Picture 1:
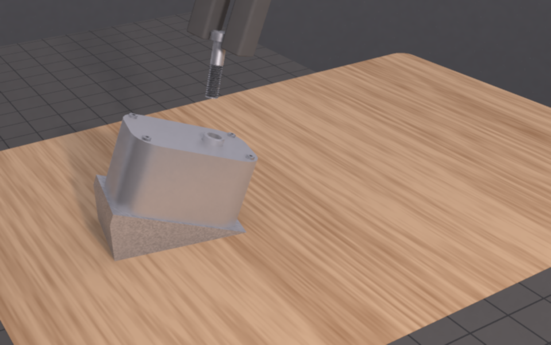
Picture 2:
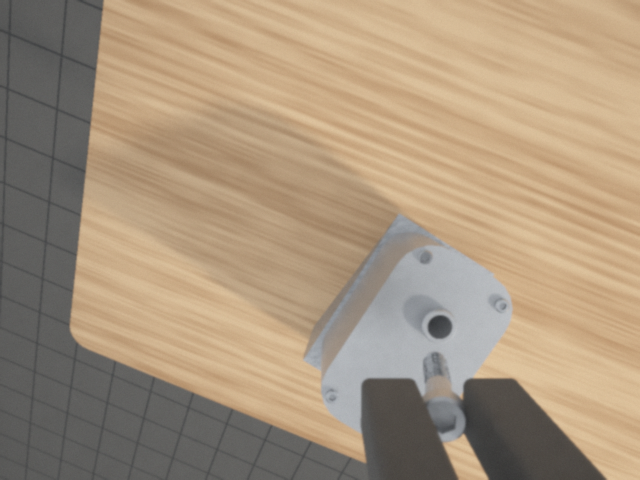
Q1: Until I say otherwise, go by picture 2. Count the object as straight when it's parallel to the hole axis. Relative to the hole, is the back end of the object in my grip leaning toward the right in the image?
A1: No
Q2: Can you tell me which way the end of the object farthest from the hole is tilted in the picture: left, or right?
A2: Left
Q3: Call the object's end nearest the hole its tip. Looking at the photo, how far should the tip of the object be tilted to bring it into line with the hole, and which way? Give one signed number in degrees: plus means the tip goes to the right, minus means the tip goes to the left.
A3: -10°
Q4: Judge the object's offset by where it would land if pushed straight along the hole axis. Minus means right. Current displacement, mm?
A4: 5.2 mm
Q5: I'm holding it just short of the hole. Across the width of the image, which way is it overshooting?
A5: To the left.
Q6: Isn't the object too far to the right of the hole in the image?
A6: No
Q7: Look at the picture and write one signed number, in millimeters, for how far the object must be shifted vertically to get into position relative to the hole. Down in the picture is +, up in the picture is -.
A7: -3.8 mm
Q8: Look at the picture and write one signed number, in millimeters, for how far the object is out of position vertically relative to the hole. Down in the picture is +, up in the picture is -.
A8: +3.8 mm
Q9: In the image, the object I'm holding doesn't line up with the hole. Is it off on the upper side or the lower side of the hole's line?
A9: lower
